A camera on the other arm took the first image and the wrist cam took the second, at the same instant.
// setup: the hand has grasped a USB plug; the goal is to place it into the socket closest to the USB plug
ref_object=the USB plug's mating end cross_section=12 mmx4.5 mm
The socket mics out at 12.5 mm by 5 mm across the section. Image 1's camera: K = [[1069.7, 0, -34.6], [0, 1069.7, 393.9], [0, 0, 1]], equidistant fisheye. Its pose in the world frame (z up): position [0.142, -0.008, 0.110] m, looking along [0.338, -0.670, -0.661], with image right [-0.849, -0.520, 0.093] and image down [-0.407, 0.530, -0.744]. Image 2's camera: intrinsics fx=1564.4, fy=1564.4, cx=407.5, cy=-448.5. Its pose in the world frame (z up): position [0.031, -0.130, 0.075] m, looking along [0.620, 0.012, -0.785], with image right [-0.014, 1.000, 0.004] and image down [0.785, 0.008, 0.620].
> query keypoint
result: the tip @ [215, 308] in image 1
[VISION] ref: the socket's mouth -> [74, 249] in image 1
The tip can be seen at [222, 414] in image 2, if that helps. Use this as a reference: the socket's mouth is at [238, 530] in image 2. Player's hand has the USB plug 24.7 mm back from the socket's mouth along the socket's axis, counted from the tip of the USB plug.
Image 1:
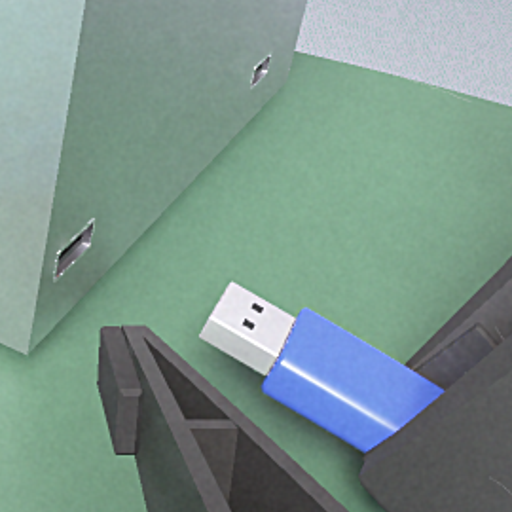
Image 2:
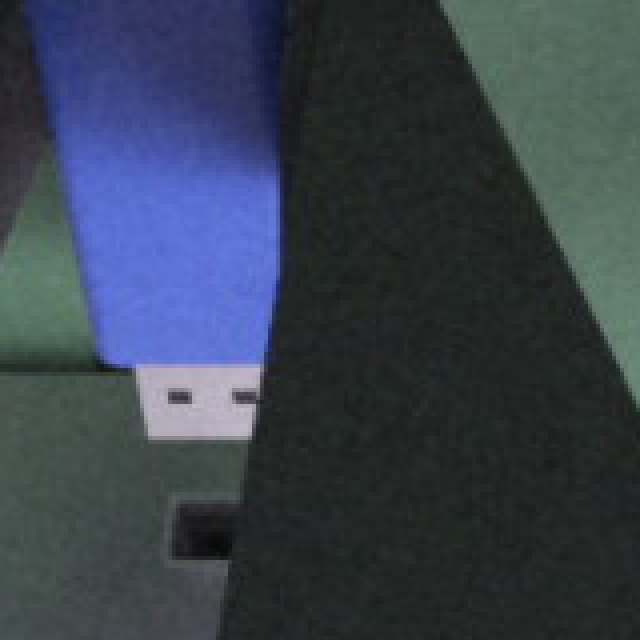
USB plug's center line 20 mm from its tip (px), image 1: [326, 373]
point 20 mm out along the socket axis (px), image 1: [187, 297]
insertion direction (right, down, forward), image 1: [-0.85, -0.41, 0.34]
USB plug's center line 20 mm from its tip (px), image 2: [198, 254]
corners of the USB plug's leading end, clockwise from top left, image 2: [156, 388], [296, 389], [291, 440], [146, 439]
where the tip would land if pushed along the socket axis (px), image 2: [238, 531]
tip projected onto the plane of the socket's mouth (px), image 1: [74, 249]
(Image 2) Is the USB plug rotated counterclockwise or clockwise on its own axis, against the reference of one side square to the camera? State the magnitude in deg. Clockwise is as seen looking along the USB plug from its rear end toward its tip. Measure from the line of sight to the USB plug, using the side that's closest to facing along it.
clockwise, 16°
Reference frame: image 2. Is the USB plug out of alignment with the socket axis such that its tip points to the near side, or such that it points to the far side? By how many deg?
near side, 10°
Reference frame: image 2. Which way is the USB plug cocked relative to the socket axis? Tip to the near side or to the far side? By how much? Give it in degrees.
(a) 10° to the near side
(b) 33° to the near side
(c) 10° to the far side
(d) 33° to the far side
a
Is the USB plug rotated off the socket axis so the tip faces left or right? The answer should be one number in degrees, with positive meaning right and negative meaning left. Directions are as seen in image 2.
+1
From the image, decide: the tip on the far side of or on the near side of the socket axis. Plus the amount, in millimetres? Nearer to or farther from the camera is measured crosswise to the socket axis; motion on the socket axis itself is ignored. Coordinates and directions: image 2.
near side, 0.1 mm
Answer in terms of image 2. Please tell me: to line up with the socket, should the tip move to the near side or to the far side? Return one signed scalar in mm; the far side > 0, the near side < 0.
+0.1
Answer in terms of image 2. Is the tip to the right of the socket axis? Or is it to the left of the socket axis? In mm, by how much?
0.0 mm
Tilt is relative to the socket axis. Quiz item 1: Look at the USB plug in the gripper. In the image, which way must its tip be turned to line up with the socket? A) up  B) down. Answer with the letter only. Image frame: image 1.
B
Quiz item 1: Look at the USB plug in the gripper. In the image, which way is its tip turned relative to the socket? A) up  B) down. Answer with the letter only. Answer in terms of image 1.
A
